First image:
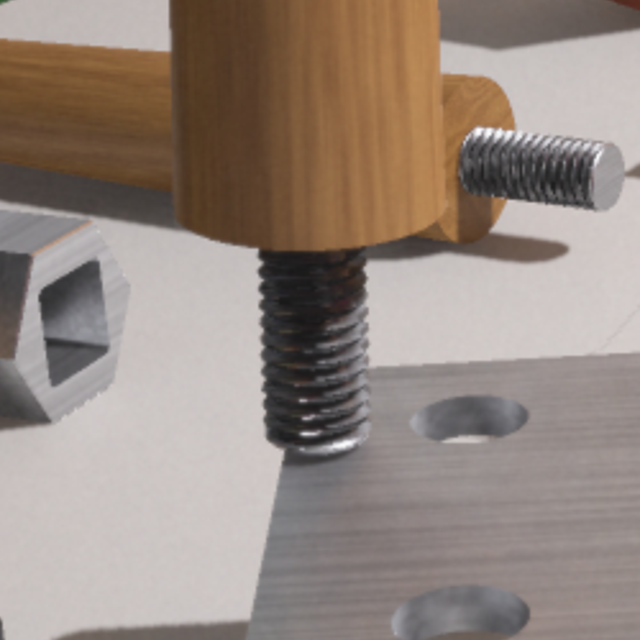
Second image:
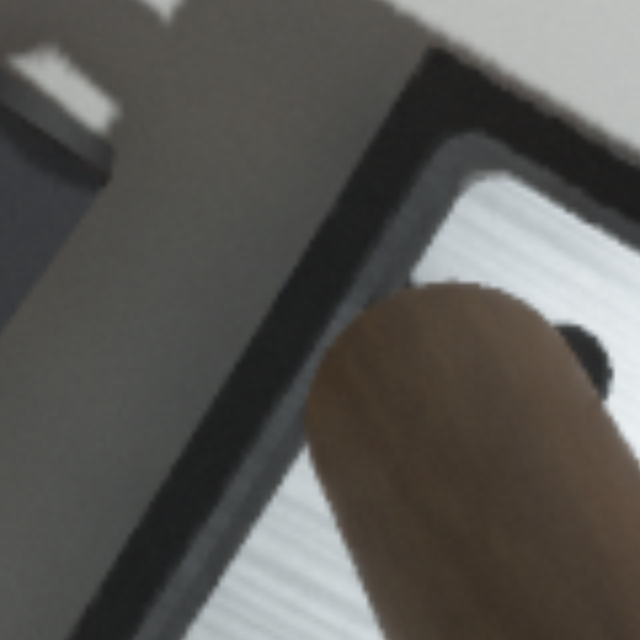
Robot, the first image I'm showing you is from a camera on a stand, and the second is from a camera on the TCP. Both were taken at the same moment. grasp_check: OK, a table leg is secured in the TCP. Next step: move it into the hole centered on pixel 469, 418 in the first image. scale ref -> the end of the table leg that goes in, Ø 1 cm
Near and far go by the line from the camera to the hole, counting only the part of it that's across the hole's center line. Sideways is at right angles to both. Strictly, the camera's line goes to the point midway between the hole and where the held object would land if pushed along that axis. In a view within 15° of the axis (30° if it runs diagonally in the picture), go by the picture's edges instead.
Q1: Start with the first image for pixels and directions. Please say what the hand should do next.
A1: Tilt the table leg's rear end 3.3° left, pivoting on its tip. Shift the table leg 14.1 mm right and 3.0 mm away from the camera. Then push it straight in.
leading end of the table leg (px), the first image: (317, 434)
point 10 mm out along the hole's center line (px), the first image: (462, 318)
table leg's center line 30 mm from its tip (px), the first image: (307, 119)
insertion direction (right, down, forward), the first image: [0.06, 0.93, 0.36]
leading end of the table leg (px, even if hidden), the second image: (408, 346)
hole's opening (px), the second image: (554, 378)
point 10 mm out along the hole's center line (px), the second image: (570, 409)
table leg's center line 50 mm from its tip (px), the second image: (506, 535)
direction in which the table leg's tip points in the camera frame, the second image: [-0.02, -0.27, 0.96]
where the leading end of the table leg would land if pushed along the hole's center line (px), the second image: (407, 343)
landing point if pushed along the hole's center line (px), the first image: (318, 445)
